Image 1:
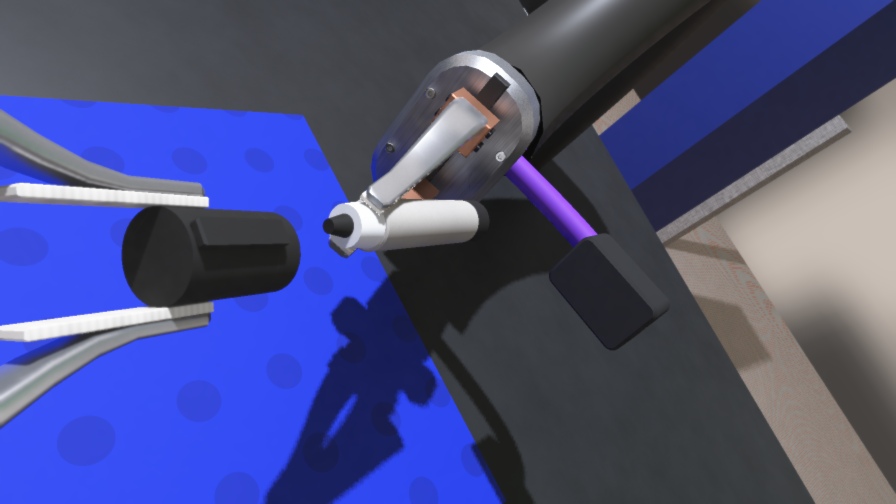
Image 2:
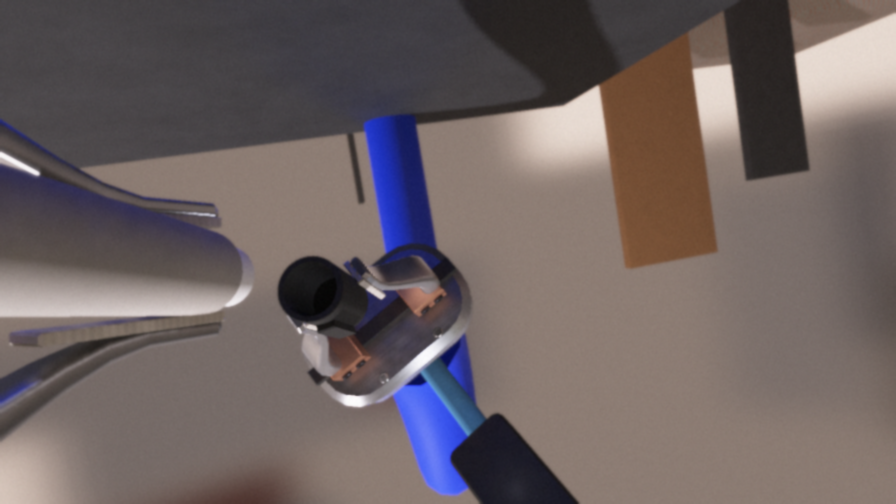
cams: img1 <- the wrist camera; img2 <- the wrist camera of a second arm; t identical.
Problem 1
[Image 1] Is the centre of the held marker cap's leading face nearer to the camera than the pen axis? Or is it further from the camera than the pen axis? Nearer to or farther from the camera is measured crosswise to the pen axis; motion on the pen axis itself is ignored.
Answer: Nearer
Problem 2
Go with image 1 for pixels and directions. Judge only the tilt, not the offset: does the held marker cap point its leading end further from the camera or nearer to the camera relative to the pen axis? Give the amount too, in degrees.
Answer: Further, 7 degrees
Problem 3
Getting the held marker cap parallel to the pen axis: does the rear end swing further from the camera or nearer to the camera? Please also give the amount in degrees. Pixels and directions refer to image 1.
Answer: Further, 7 degrees
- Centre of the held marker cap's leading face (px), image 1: [269, 252]
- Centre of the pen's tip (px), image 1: [328, 226]
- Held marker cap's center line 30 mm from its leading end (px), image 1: [163, 256]
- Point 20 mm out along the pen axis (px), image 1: [276, 228]
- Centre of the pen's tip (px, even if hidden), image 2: [238, 277]
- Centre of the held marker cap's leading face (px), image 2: [309, 288]
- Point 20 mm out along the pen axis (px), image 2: [268, 282]
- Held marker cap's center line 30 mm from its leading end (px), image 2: [338, 302]
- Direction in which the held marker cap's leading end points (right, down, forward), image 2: [-0.09, -0.22, -0.97]
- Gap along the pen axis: 29.2 mm
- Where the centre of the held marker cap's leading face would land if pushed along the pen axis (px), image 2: [274, 283]
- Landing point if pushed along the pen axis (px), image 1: [347, 245]
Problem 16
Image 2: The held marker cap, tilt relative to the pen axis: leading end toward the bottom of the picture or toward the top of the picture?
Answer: Up
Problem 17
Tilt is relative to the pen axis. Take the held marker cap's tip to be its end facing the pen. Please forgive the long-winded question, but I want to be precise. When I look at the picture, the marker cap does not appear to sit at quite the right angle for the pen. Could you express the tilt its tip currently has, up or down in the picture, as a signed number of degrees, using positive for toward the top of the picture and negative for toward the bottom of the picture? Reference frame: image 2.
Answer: +6°
